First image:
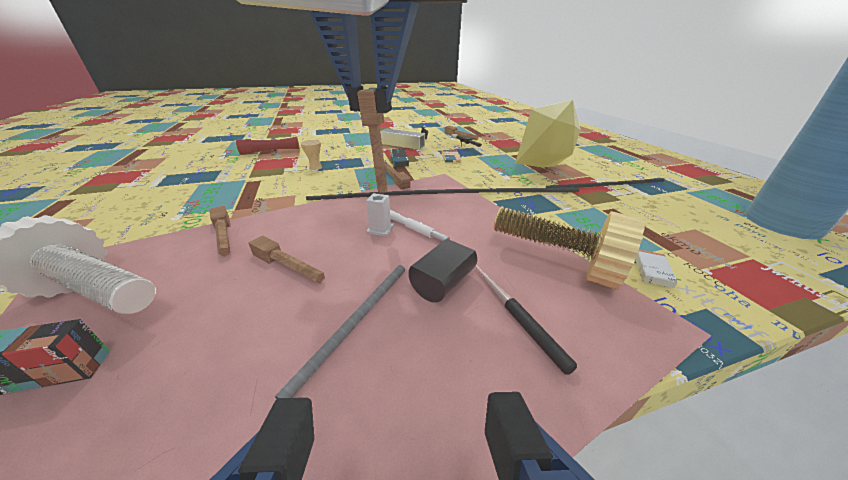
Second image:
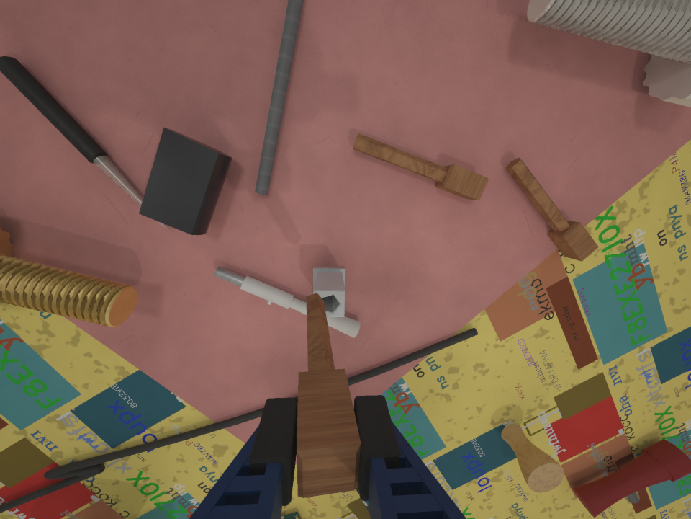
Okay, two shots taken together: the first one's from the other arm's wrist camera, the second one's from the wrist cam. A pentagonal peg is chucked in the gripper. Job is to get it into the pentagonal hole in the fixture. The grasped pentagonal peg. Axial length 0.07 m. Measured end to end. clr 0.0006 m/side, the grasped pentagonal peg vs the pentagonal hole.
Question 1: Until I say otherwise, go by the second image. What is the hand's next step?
Swing the pentagonal peg's tail end 4.8° left and 3.0° toward the camera, pivoting on its tip. Move the pentagonal peg 7 mm right and 6 mm away from the camera. Then slide it straight in.
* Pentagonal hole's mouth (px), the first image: (377, 197)
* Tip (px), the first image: (382, 191)
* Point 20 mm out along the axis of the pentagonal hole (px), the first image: (375, 174)
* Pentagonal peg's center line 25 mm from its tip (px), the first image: (378, 158)
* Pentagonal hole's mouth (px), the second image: (329, 304)
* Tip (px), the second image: (314, 301)
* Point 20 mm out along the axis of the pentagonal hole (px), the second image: (330, 325)
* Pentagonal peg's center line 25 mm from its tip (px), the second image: (317, 334)
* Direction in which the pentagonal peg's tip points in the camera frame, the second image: [-0.15, -0.30, 0.94]
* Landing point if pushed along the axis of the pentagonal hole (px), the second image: (315, 292)
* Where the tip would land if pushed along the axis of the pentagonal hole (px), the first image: (383, 201)
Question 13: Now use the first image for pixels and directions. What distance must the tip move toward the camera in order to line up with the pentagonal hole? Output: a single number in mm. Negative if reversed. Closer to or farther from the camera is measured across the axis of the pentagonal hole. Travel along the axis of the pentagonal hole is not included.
-8
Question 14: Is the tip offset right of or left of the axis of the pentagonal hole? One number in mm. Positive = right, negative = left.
4
